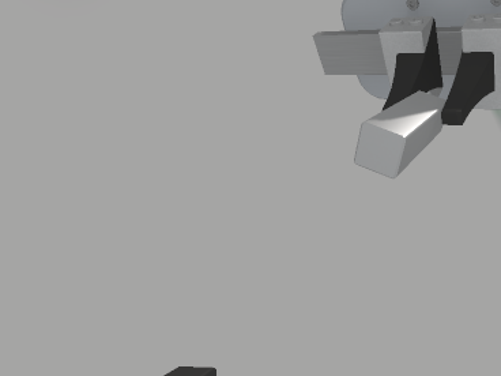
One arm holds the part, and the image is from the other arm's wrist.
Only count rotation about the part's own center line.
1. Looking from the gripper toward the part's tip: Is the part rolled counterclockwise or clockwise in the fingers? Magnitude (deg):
counterclockwise, 19°

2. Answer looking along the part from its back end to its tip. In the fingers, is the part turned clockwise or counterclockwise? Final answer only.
counterclockwise
